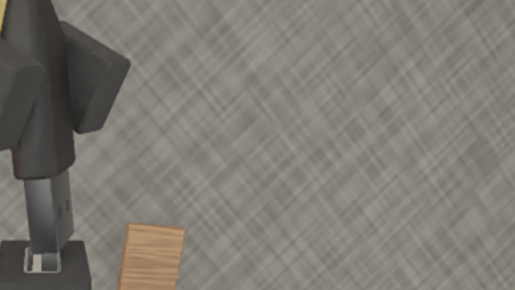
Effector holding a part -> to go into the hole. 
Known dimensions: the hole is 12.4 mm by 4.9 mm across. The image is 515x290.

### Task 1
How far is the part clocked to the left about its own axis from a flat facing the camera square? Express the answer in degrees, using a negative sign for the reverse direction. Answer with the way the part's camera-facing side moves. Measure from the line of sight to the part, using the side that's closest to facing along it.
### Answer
+15
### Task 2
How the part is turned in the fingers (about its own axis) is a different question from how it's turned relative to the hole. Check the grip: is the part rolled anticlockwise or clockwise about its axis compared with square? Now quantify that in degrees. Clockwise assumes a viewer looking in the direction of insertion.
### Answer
Anticlockwise, 21 deg
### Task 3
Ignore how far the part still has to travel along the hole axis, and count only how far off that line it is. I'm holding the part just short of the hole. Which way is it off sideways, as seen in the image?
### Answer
Right.
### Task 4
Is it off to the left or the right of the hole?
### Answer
right
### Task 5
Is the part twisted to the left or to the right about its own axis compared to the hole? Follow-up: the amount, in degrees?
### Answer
Left, 15 deg
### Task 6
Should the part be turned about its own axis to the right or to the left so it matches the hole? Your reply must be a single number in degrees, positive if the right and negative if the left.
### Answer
+15
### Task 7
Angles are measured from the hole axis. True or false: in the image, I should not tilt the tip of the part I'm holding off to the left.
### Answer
False
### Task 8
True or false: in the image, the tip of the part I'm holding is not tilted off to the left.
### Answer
True
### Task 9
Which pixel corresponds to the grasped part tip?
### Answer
[53, 243]
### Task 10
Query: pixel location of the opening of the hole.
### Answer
[42, 259]
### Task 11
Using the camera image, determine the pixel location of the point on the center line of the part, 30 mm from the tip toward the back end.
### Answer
[34, 54]
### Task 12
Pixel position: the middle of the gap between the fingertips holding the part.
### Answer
[65, 104]
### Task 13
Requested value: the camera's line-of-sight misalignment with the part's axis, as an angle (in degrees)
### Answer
75 deg
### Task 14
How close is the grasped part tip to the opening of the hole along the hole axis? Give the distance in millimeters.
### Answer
3 mm
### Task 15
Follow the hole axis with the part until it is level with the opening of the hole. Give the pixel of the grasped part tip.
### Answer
[53, 259]
